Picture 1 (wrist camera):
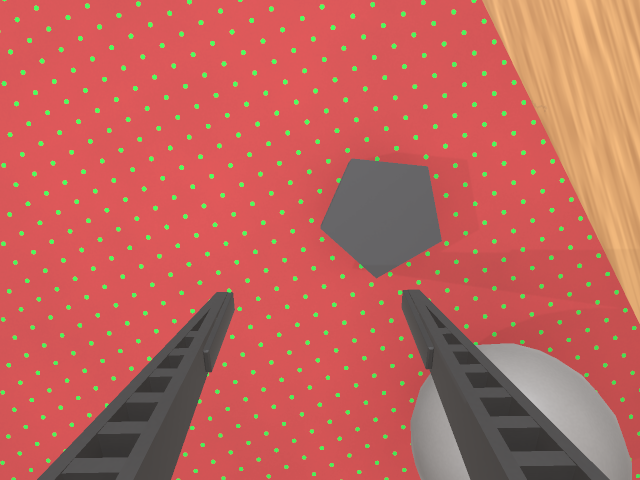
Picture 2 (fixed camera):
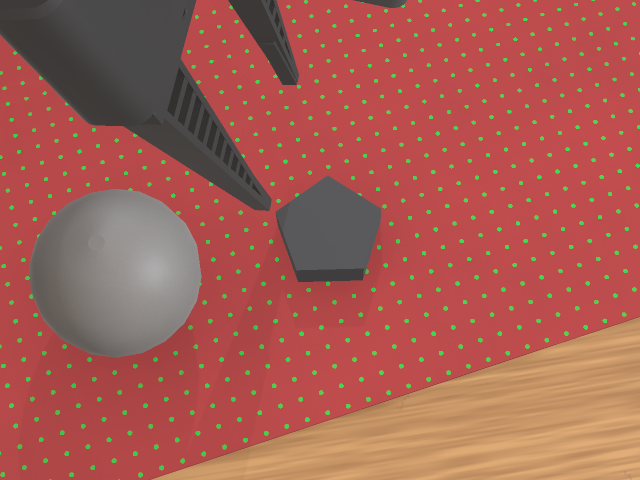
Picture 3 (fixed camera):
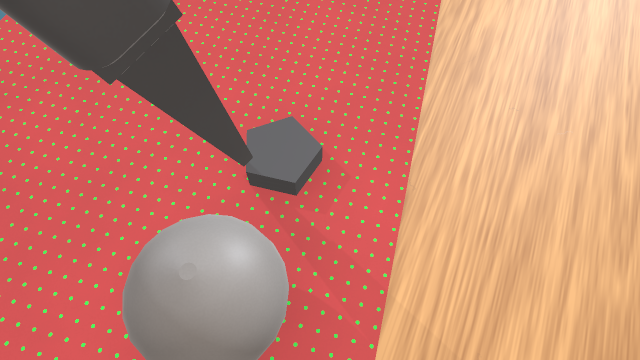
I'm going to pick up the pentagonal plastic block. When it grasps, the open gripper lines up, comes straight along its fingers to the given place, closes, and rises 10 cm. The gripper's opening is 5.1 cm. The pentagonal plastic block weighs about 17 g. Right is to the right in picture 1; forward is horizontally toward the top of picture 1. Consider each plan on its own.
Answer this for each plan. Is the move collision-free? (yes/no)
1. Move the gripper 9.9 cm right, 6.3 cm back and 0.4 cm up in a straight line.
no
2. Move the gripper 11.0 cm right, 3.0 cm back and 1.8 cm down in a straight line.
no
